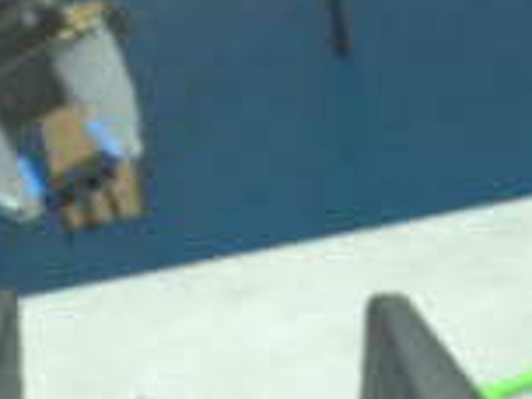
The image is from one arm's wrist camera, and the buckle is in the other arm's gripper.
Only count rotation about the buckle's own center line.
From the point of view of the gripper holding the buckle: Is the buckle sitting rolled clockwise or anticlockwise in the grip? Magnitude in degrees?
Clockwise, 2.3°
